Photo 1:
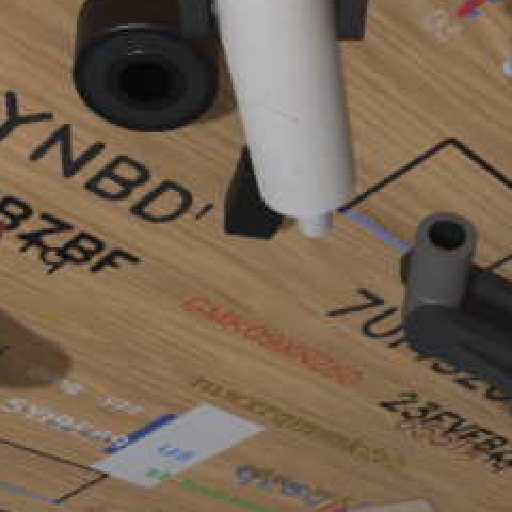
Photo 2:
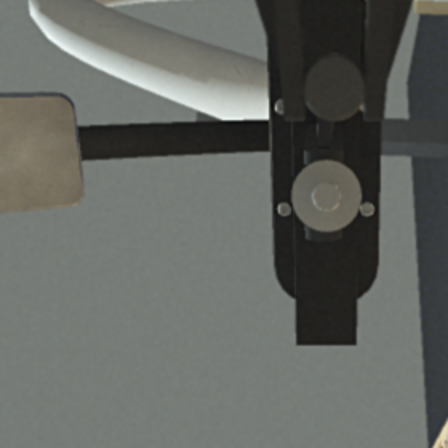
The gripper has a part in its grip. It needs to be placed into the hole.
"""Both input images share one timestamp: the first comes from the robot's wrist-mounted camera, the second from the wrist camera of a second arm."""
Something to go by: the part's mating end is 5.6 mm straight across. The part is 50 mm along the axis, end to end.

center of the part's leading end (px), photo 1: (316, 224)
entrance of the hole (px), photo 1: (447, 235)
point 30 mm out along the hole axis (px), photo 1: (479, 95)
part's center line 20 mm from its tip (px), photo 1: (299, 134)
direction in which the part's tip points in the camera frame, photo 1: [0.14, 0.52, 0.84]
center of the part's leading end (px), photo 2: (326, 196)
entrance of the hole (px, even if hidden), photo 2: (334, 82)
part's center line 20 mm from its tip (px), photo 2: (326, 195)
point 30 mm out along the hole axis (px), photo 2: (334, 77)
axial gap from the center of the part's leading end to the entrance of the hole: 4.1 mm
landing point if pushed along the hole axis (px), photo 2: (326, 200)
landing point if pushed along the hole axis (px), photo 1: (314, 240)

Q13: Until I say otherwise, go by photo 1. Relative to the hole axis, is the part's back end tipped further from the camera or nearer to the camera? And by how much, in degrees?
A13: 2 degrees nearer

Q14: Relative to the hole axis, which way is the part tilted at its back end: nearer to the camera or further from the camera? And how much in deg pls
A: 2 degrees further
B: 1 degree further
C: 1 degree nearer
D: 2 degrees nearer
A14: D

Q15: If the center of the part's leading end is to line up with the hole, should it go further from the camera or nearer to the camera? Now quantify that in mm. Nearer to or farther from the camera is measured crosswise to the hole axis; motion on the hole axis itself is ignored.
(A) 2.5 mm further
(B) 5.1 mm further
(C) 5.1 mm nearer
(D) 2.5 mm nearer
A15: B

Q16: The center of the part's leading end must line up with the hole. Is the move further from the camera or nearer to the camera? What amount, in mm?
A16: 5.1 mm further

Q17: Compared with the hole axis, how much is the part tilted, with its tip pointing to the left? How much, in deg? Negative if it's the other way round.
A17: -9

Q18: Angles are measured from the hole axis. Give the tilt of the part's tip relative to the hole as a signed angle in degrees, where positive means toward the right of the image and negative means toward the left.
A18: +9°

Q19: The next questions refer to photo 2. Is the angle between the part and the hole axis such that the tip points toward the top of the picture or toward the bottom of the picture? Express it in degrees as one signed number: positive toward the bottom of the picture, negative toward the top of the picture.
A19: -9

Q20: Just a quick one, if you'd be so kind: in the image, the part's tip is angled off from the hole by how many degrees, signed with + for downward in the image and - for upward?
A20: -9°

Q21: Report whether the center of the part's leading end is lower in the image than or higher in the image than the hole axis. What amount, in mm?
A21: 21.8 mm lower

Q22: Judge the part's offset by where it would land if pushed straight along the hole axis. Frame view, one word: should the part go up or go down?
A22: up
